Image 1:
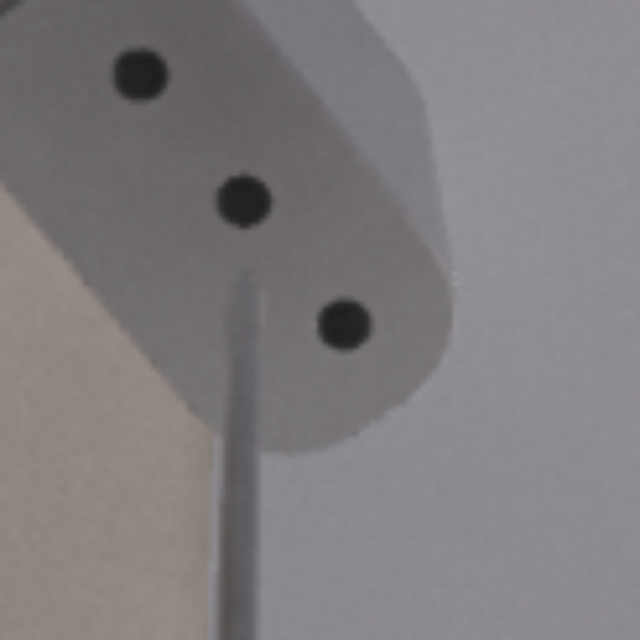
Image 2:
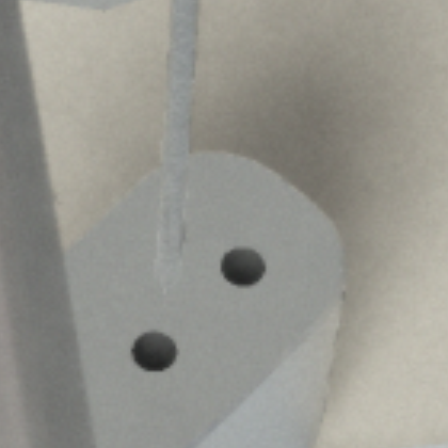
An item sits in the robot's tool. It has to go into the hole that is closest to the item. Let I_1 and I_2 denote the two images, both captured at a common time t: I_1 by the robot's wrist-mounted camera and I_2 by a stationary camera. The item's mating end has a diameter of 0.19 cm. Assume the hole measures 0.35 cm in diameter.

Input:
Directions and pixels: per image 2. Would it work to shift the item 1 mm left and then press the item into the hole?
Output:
Yes. It's already straight, so go ahead.
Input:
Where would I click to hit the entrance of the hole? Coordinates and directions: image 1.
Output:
(243, 201)
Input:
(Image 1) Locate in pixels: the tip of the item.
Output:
(245, 269)
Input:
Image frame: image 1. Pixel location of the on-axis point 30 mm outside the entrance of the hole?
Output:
(238, 480)
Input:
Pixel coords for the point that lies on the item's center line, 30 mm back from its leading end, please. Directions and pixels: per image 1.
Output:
(237, 593)
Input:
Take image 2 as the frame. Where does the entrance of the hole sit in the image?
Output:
(154, 351)
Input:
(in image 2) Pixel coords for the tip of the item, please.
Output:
(166, 292)
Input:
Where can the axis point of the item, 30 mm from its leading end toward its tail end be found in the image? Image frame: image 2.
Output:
(180, 76)
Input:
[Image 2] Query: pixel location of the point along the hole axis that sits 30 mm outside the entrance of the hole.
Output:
(164, 154)
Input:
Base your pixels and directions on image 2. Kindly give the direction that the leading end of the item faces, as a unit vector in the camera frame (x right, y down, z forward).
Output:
[0.06, 0.53, 0.85]
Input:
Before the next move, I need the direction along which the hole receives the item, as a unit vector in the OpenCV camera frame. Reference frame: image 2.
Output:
[0.06, 0.53, 0.85]
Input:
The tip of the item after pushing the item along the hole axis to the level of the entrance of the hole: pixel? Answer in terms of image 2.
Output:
(163, 352)
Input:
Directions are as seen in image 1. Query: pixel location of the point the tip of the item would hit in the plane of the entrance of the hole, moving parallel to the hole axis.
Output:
(246, 191)
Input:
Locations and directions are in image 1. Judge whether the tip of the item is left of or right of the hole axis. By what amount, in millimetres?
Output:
0 mm
